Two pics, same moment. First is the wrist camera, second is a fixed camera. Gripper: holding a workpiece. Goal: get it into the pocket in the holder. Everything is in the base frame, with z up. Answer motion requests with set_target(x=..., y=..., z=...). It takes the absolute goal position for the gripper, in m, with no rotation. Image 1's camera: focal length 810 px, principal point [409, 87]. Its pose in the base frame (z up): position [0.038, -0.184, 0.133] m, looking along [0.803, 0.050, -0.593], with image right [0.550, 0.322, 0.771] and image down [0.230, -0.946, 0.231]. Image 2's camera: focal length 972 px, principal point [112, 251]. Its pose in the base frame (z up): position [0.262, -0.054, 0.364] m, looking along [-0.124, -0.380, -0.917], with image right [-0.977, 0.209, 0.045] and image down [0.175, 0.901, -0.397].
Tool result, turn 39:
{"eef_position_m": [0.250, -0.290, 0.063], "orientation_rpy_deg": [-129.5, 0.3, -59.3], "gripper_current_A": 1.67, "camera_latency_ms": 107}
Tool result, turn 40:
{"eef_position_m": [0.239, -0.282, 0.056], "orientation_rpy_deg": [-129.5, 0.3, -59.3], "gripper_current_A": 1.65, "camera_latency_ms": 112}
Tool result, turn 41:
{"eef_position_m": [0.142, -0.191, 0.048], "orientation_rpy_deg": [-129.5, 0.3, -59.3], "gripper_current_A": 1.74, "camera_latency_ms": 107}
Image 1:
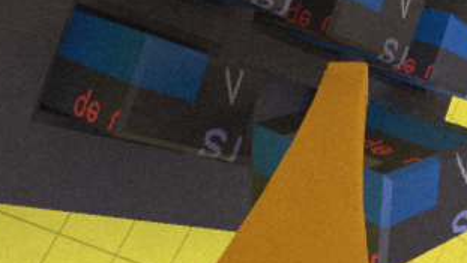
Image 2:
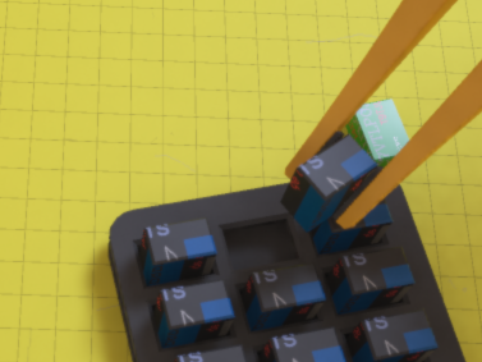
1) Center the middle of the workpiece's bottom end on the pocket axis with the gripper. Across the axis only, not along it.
set_target(x=0.159, y=-0.189, z=0.048)
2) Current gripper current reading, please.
1.74 A
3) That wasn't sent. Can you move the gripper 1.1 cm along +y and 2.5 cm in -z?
set_target(x=0.142, y=-0.180, z=0.023)
